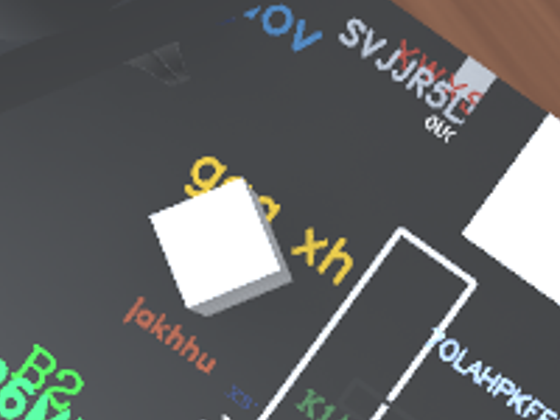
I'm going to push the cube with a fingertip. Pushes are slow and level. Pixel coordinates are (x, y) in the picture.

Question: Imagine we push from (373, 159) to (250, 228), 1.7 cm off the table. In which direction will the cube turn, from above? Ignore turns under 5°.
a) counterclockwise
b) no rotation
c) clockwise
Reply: b
